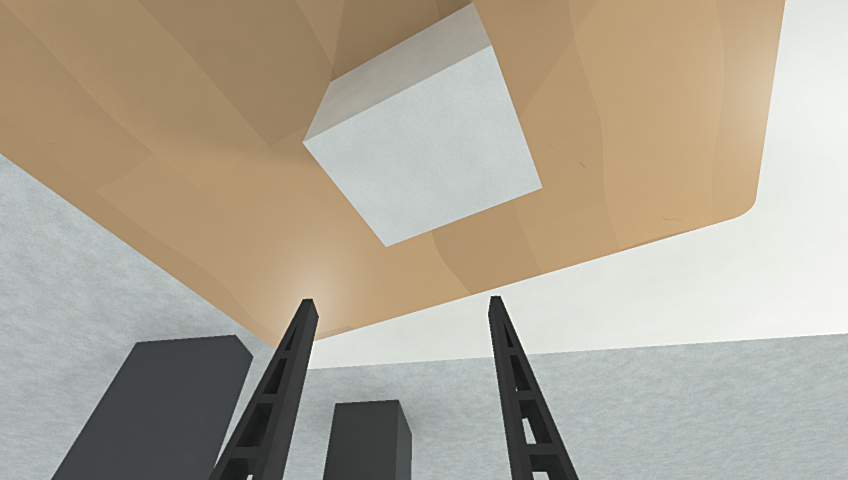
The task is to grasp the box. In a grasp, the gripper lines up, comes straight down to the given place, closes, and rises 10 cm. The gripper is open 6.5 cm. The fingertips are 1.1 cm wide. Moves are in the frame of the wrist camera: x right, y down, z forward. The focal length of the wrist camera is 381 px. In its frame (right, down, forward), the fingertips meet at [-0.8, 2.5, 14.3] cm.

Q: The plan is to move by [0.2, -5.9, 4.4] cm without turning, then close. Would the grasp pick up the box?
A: No.

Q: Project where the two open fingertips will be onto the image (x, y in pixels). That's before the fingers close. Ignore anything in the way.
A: [346, 171] and [478, 169]

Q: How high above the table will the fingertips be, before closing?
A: 3.3 cm
